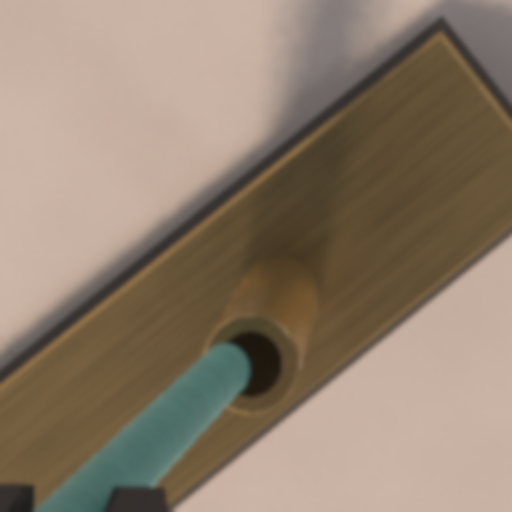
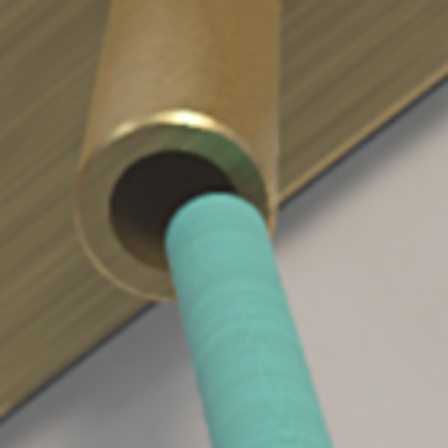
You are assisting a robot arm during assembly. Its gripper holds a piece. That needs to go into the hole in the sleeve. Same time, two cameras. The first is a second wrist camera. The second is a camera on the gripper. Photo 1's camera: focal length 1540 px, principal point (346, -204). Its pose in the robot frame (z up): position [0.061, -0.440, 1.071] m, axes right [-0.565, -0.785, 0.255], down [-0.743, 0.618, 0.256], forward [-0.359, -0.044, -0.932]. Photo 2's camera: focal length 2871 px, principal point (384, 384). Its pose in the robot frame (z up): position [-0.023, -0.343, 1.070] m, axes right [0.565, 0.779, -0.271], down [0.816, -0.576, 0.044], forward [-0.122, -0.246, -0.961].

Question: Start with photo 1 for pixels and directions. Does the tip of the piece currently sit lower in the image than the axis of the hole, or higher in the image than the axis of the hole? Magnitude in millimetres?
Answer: Higher, 0.4 mm
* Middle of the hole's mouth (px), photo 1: (250, 364)
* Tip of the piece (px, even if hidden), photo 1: (226, 368)
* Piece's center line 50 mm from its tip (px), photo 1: (105, 489)
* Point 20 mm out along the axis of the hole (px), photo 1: (233, 404)
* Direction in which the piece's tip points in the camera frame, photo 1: [0.17, 0.12, 0.98]
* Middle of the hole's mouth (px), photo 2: (174, 211)
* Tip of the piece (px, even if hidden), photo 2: (216, 239)
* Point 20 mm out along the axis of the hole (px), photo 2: (160, 336)
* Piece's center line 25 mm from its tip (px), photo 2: (260, 405)
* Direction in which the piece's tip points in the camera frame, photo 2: [-0.15, -0.42, 0.90]
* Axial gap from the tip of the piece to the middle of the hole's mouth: 4.0 mm
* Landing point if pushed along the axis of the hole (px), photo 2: (218, 215)
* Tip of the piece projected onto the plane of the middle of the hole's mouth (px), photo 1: (230, 360)
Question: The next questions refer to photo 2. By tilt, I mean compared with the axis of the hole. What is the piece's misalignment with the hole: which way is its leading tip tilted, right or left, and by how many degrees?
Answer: Left, 7 degrees
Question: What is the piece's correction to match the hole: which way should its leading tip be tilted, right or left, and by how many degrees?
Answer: Right, 7 degrees
